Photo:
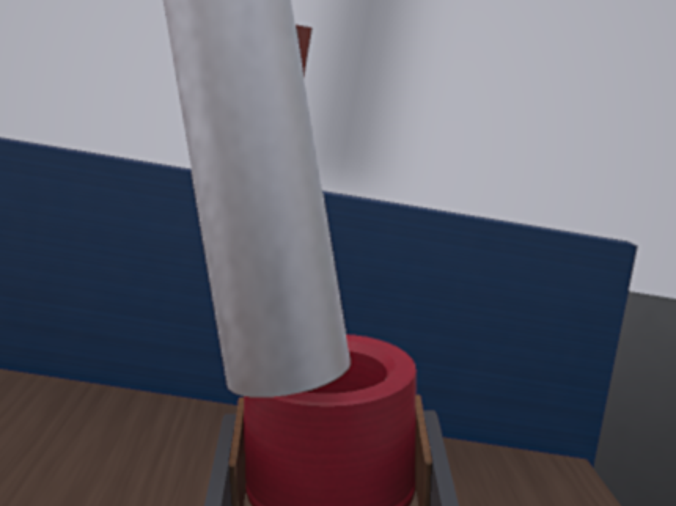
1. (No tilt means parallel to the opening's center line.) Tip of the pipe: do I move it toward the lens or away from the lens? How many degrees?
Away from the lens, 4°

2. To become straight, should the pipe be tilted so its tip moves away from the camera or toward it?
It should be tilted so its tip moves away from the camera.

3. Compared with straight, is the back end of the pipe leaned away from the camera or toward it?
Away from the camera

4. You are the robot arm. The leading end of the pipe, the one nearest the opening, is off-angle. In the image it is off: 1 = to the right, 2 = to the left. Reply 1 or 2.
1

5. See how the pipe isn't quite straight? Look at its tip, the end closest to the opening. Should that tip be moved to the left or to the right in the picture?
Left

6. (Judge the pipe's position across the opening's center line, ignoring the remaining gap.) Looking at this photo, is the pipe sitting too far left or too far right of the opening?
It's sitting too far left.

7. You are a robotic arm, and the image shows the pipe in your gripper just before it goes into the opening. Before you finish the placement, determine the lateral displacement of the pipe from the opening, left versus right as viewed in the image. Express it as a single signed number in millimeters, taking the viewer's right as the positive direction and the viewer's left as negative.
-7.0 mm

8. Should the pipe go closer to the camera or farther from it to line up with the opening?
Farther

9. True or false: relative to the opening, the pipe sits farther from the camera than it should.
False

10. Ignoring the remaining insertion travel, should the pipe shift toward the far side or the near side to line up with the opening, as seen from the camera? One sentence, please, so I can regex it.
It should shift toward the far side.
